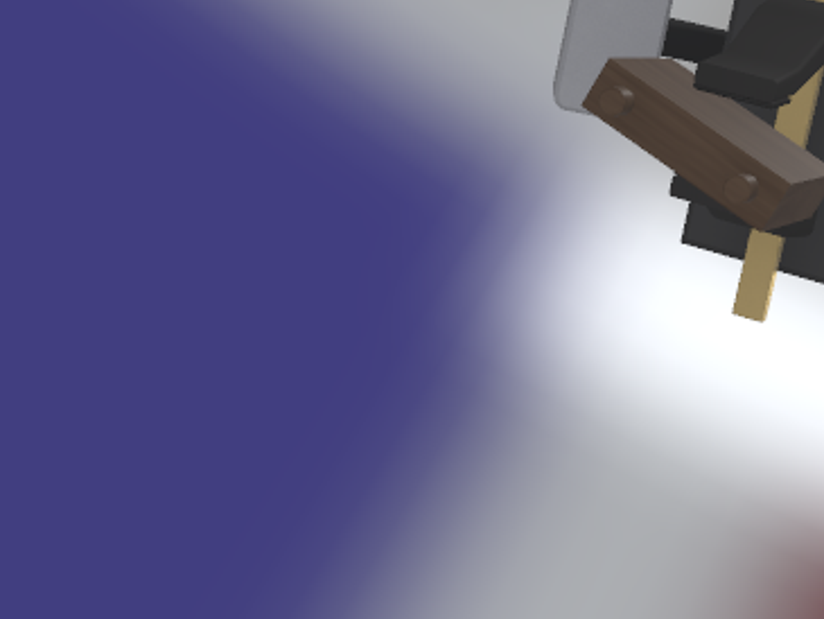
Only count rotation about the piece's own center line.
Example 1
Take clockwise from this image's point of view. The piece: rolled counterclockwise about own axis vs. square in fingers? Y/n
no

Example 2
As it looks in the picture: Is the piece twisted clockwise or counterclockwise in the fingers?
clockwise

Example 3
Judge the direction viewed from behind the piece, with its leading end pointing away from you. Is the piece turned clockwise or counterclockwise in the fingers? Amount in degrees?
19° counterclockwise

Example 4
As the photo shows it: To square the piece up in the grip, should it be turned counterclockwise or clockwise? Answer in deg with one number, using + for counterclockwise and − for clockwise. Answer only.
19
